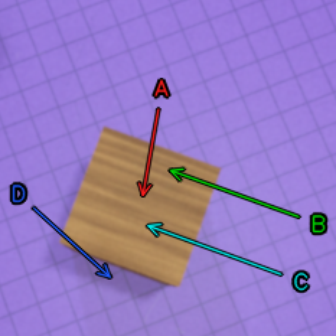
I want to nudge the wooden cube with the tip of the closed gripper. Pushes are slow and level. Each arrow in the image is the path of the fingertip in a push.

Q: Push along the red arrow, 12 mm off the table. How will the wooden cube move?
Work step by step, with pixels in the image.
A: The push goes from (158, 109) to (142, 195).
In the image, it goes mostly down.
The center of mass is at (139, 213).
The push's line passes through the center of mass.
Pushing down, through the center of mass, slides it with almost no turn.
Answer: It slides along with almost no turn.
